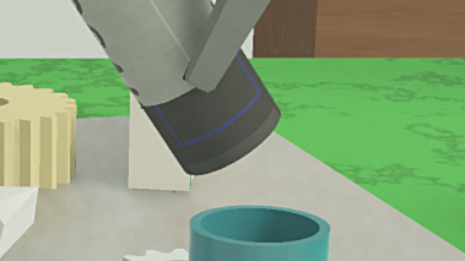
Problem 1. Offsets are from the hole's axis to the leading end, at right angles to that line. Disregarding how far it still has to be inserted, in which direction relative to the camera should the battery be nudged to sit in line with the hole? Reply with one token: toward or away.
toward
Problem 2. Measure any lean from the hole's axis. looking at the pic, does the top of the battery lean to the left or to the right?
left
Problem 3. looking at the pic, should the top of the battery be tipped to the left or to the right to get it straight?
right
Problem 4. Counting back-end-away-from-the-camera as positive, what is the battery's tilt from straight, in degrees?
-10 degrees
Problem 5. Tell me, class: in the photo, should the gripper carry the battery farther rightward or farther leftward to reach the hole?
It should carry it farther rightward.
